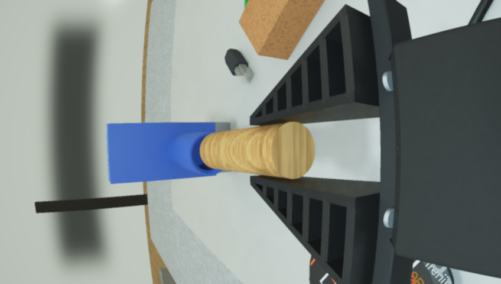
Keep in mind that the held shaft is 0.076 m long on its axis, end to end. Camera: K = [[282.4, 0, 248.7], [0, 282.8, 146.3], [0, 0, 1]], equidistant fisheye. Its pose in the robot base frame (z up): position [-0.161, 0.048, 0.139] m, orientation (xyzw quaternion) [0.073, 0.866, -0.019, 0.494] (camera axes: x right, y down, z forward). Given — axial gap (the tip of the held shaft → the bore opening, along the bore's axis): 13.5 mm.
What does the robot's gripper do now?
Tilt the held shaft's back end 3 deg down in the image, pivoting on its tip. Shift the held shaft 2.5 mm down in the image and 1.5 mm farther from the camera. Then guide it straight in.
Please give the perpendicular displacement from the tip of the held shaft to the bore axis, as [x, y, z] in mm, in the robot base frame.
[0.5, 2.7, -1.1]
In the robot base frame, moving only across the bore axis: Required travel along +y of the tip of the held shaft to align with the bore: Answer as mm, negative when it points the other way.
+2.7
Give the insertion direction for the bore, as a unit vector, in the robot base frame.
[0.98, -0.18, 0.00]
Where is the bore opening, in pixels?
[210, 153]
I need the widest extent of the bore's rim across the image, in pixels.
34
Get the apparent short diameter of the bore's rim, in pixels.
31
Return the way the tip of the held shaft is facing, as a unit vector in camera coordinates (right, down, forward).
[-0.50, 0.01, 0.86]
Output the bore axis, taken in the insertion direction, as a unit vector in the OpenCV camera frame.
[-0.51, -0.04, 0.86]
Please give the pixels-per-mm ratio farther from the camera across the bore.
1.4
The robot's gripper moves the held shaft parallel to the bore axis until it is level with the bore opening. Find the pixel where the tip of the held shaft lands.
[208, 149]
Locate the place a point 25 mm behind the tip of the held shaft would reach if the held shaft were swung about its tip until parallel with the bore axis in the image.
[235, 152]
